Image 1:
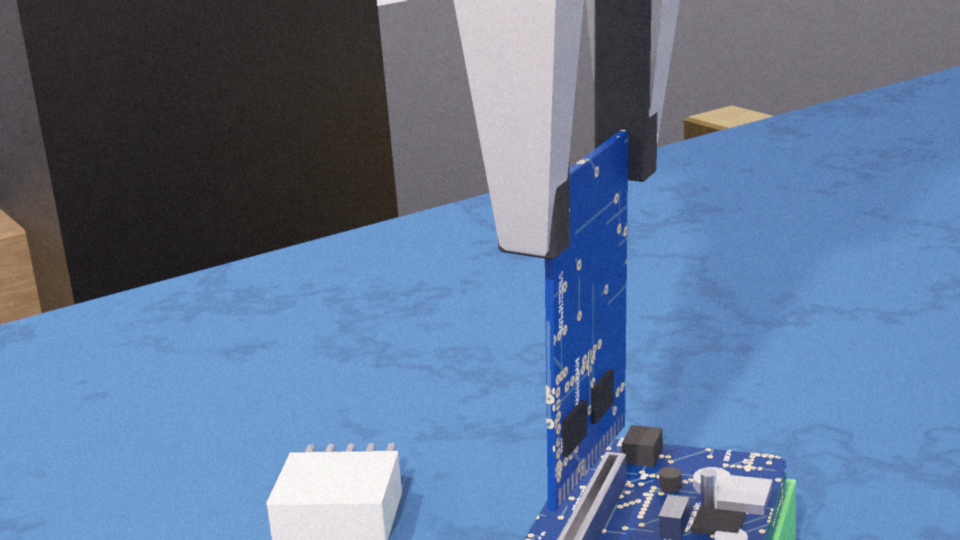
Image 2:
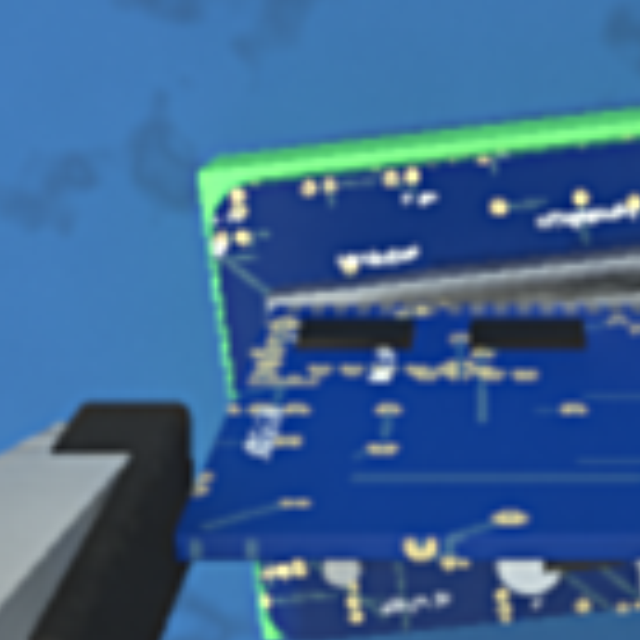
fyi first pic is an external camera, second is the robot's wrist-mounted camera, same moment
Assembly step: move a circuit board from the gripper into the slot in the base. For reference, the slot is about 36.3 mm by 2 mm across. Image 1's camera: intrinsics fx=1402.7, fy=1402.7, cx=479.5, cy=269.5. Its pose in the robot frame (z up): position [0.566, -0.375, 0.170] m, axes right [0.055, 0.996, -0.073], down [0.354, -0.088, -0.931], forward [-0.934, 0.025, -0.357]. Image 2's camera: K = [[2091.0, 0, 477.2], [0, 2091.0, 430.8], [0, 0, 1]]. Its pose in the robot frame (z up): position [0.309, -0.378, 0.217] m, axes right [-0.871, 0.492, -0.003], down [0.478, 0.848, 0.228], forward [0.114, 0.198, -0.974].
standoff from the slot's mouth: 7.1 mm
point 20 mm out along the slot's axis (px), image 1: (585, 407)
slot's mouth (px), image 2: (477, 300)
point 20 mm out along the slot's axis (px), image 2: (477, 340)
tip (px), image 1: (588, 466)
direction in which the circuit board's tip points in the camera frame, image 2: [0.00, -0.28, 0.96]
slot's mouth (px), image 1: (590, 498)

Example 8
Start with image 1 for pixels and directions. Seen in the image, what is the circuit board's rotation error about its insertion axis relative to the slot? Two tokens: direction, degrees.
clockwise 7

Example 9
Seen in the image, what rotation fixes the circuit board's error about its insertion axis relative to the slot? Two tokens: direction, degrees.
anticlockwise 7
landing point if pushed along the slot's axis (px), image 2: (477, 299)

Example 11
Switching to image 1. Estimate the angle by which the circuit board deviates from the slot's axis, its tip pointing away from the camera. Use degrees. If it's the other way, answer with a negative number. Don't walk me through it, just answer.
+1
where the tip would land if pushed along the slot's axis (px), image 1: (590, 498)
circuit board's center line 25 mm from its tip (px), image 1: (588, 350)
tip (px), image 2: (477, 312)

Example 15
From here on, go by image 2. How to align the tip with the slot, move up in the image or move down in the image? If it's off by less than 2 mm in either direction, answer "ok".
ok
